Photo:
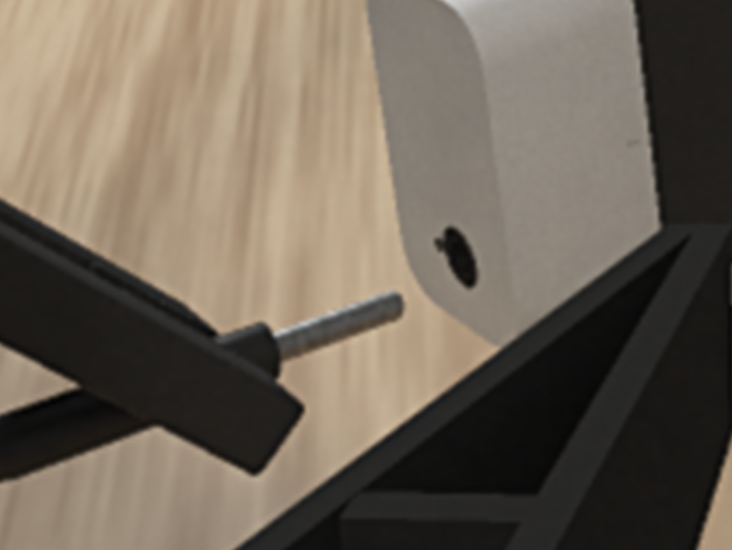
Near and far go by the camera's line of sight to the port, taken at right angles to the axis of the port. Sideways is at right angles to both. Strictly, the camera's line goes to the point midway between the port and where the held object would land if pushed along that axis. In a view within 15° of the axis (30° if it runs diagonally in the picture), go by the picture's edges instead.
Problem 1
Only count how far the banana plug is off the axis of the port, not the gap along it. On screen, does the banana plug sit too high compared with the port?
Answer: No

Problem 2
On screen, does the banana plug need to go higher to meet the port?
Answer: Yes

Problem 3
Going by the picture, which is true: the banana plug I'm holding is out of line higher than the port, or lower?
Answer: lower

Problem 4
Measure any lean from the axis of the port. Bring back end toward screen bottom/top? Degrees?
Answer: Toward screen bottom, 5.2°

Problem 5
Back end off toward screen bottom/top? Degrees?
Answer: Toward screen top, 5.2°

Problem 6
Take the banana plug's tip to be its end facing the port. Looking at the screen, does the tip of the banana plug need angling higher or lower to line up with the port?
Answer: Higher

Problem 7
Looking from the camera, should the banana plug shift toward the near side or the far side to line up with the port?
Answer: Near side

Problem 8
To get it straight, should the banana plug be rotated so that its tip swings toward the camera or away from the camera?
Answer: Toward the camera

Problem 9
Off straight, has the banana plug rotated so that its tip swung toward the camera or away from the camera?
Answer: Away from the camera
